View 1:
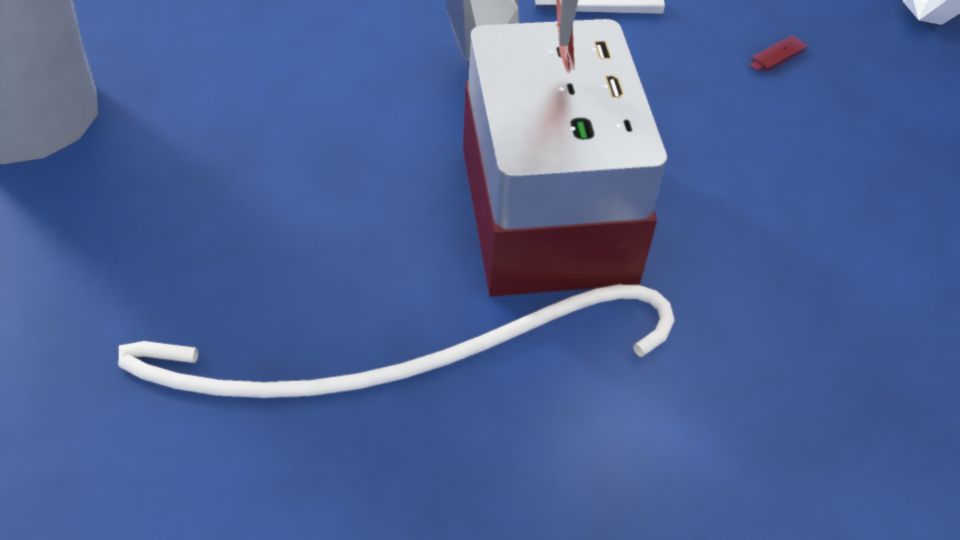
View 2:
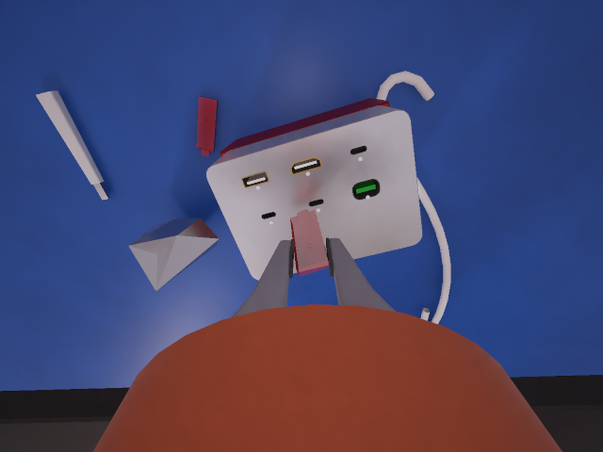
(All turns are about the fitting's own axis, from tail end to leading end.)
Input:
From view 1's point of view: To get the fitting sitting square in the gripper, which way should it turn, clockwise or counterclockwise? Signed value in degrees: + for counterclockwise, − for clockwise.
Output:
-16
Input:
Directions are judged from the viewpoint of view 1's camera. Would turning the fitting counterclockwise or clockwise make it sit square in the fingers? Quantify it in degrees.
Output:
16° clockwise
